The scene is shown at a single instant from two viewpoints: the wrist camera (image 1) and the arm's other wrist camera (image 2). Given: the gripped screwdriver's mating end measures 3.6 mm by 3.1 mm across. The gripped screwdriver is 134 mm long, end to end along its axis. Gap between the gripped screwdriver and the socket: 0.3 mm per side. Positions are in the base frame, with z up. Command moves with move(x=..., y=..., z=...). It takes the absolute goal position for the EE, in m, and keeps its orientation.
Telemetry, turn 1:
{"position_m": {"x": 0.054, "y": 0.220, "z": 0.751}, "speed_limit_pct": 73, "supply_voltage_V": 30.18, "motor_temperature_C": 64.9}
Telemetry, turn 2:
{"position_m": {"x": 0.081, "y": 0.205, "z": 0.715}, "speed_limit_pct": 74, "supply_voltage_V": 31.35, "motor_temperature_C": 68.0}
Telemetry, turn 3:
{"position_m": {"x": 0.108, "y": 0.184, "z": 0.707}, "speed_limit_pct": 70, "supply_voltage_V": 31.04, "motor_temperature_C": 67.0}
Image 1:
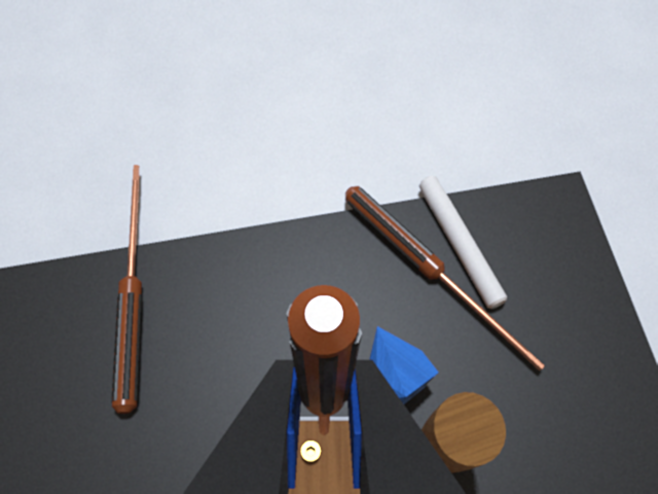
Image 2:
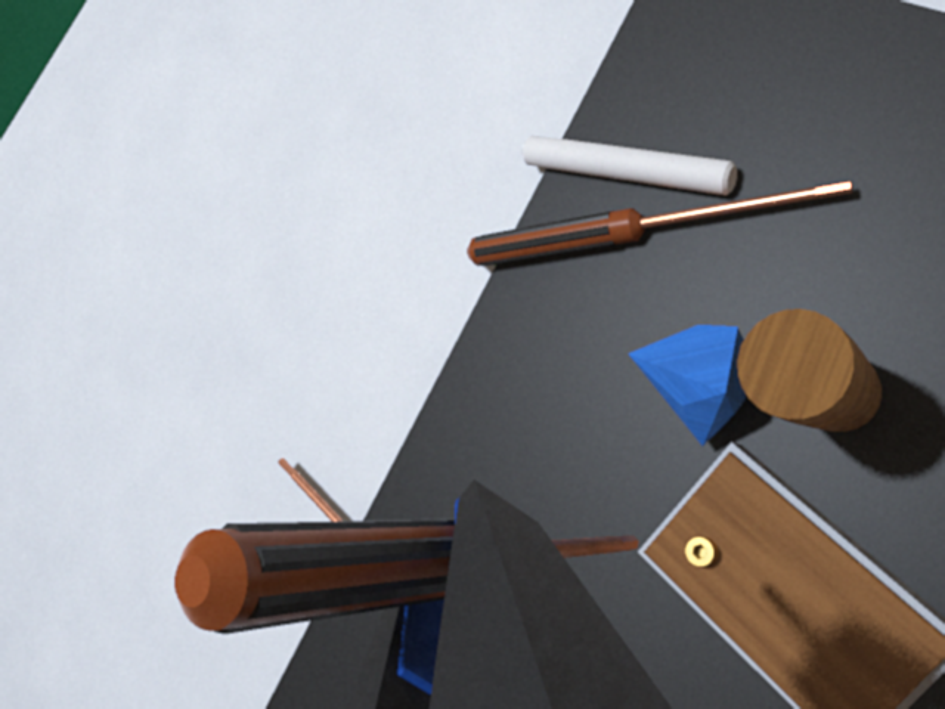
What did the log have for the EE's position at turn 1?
{"x": 0.054, "y": 0.220, "z": 0.751}
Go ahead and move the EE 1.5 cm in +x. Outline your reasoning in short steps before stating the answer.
Now at {"x": 0.108, "y": 0.184, "z": 0.707}
Move by {"x": 0.015, "y": 0.000, "z": 0.000}
x: 0.108 + 0.015 = 0.123
y: 0.184 + 0.000 = 0.184
z: 0.707 + 0.000 = 0.707
Answer: move(x=0.123, y=0.184, z=0.707)
